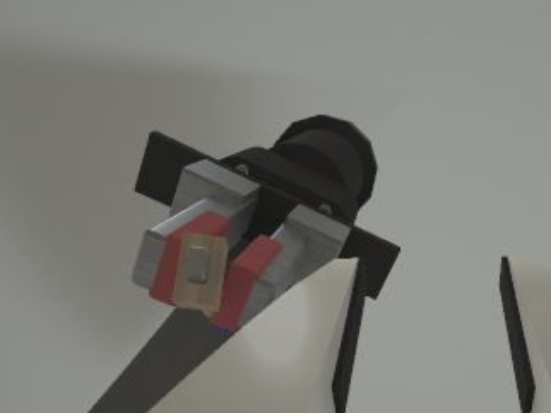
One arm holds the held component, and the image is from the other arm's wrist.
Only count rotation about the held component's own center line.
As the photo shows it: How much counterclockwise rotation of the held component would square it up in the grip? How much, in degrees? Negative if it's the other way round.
-18
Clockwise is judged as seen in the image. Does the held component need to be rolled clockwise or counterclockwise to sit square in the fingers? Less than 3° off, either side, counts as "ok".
Clockwise
